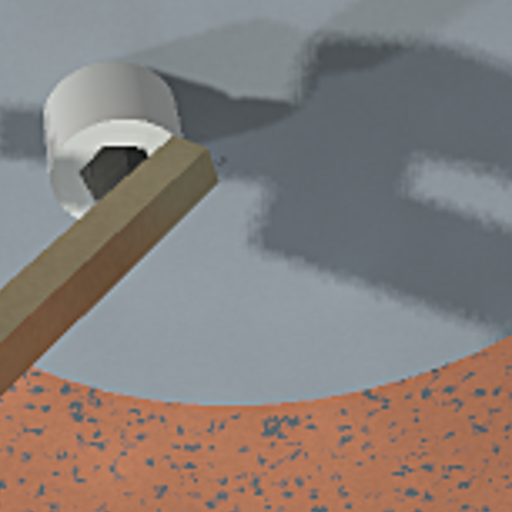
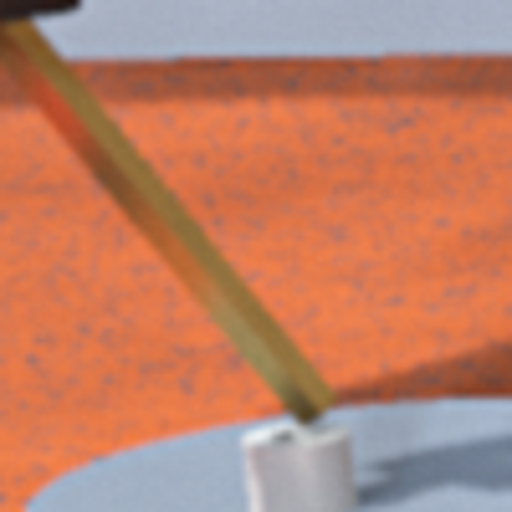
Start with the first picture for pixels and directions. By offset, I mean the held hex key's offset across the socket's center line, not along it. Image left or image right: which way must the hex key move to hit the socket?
Image left

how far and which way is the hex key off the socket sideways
5.7 mm right

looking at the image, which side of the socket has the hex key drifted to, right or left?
right

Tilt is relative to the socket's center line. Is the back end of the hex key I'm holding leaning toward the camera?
Yes.

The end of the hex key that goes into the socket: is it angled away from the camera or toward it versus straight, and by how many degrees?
Away from the camera, 18.9°

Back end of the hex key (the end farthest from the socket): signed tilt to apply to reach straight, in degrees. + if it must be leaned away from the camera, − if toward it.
18.9°

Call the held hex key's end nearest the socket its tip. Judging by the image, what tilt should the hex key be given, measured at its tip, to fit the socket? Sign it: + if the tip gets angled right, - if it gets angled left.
-28.0°
